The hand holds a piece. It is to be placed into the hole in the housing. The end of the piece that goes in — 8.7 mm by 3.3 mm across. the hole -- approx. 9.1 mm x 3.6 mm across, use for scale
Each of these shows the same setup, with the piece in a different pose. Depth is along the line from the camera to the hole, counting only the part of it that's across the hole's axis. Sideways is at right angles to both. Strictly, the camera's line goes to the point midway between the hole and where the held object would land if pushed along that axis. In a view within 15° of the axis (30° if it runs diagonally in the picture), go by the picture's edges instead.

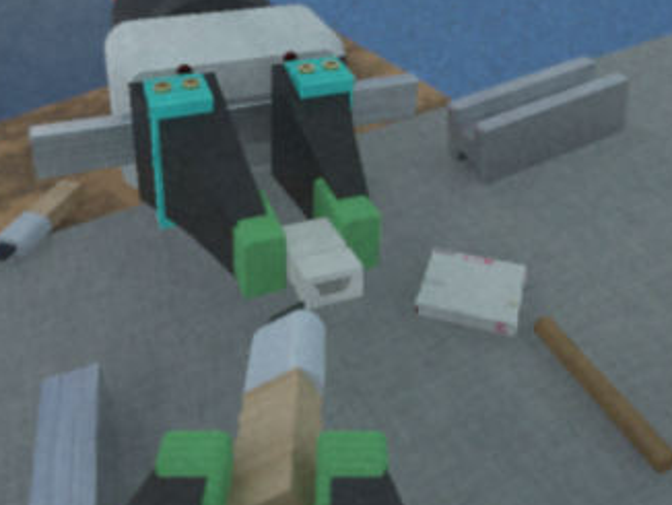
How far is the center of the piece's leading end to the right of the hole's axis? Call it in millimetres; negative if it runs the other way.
-11
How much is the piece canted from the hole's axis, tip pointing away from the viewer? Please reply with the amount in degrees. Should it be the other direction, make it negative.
+10
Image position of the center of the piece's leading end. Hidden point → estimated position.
(290, 314)
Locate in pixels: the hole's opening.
(334, 287)

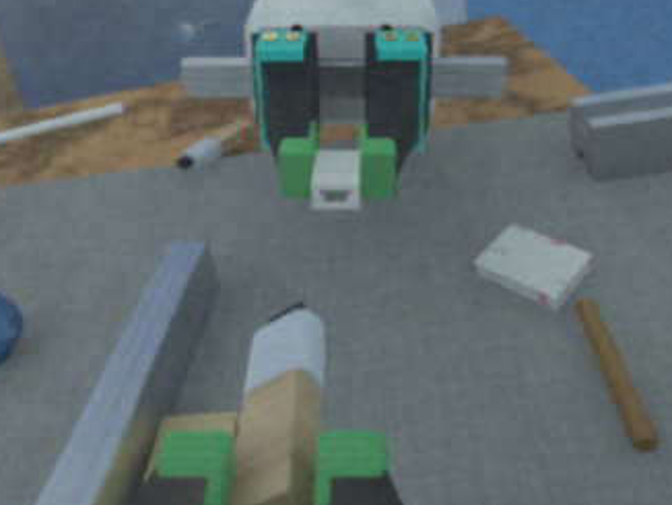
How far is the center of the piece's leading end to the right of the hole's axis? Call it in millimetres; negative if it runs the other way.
-8
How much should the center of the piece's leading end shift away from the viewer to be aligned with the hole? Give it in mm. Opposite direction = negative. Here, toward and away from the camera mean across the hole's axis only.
-2
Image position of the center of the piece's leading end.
(290, 314)
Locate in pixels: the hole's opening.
(335, 196)

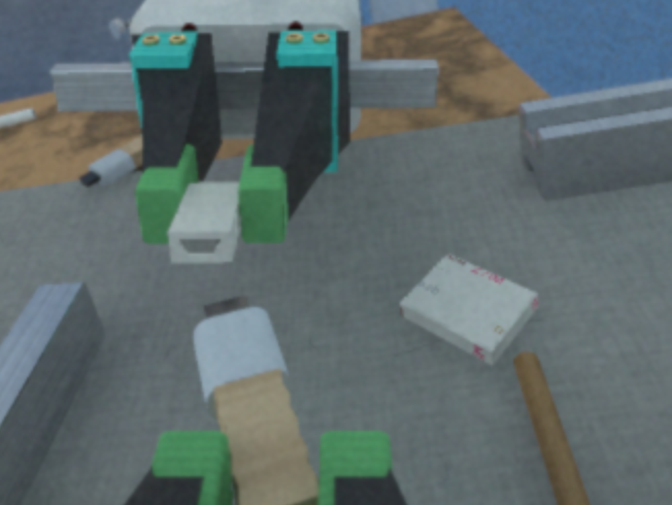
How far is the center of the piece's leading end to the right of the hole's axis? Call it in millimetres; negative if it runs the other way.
+8
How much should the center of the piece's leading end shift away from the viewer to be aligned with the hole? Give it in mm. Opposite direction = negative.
-4
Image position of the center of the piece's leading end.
(225, 306)
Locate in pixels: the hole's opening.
(200, 247)

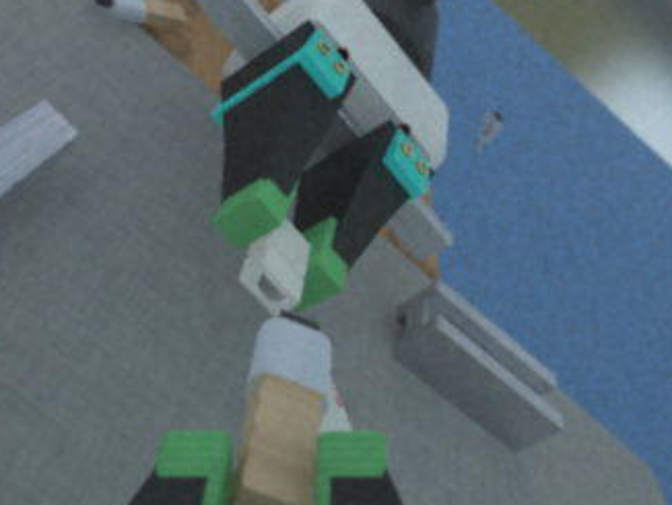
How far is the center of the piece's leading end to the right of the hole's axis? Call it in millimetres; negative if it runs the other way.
+8
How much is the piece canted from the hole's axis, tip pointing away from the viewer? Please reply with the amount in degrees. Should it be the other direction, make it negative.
+7
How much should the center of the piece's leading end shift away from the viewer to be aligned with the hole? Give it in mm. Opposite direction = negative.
+7
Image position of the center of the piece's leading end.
(297, 322)
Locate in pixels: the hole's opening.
(269, 291)

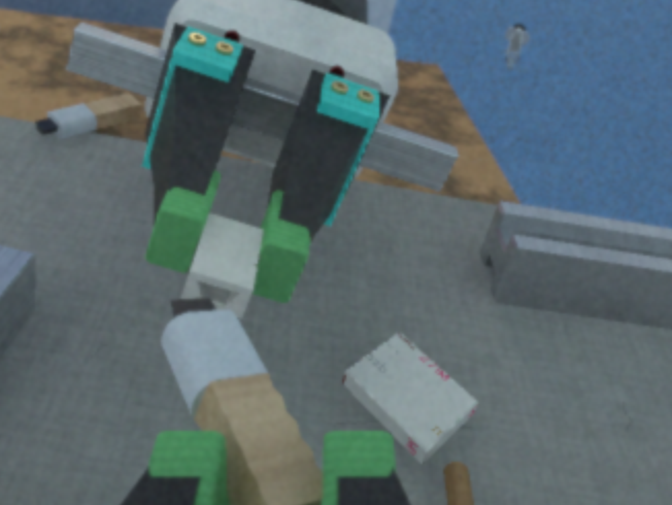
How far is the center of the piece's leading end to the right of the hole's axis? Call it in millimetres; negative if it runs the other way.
-5
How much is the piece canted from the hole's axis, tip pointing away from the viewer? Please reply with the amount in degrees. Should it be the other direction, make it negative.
0
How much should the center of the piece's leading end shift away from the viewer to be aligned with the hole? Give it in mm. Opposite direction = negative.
0
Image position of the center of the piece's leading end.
(187, 305)
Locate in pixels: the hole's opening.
(216, 295)

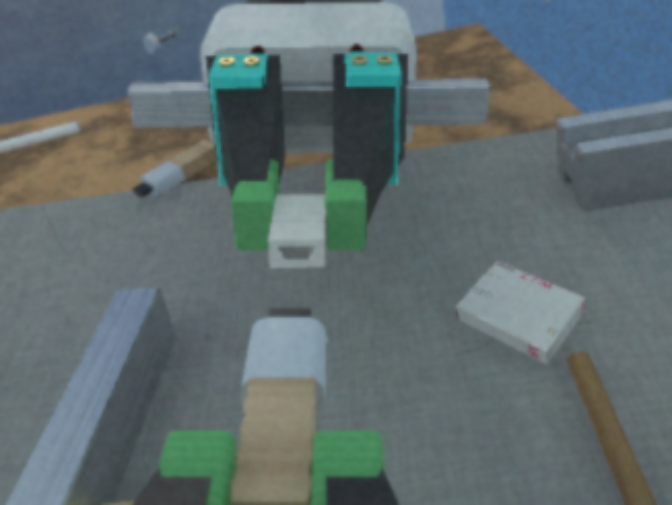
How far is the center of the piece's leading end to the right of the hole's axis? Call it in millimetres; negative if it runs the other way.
0
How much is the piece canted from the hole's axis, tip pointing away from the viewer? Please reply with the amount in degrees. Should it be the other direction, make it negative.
0
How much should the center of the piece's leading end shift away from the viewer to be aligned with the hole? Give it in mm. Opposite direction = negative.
0
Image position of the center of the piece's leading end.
(290, 314)
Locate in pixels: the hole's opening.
(296, 253)

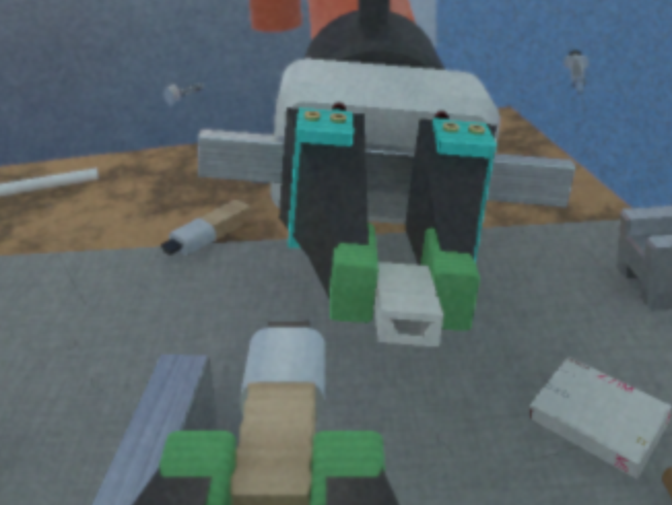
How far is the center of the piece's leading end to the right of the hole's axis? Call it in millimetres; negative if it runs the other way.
-26
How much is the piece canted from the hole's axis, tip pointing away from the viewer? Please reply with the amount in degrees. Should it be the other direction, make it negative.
-1
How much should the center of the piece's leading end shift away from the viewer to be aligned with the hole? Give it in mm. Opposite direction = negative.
+6
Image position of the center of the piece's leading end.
(289, 328)
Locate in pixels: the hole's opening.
(410, 328)
